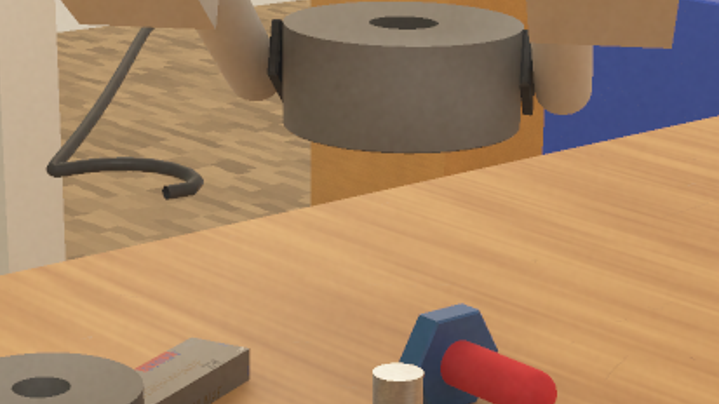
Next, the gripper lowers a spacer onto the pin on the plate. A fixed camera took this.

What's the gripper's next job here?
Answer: It's lined up and straight, so slide it straight on.
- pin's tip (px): (398, 372)
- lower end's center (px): (401, 124)
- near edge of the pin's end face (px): (397, 381)
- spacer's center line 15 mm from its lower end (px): (403, 33)
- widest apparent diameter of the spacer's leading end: 236 px
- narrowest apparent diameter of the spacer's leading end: 55 px
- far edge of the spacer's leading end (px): (402, 98)
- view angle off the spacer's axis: 76.5°
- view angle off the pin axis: 69.4°
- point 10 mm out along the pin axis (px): (399, 316)
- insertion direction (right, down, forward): [-0.02, 0.94, 0.34]
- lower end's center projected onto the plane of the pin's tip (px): (396, 371)
